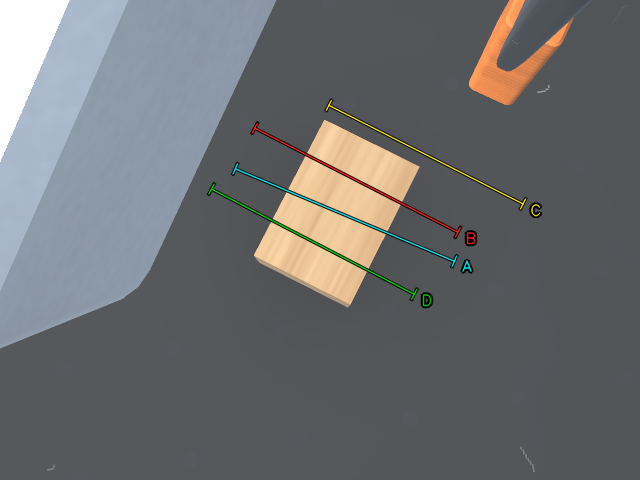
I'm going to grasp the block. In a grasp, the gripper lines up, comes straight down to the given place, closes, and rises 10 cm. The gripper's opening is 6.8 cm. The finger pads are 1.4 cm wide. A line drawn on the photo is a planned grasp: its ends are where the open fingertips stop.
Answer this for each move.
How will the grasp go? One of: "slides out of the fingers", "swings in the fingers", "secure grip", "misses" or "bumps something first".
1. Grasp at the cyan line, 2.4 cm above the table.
misses
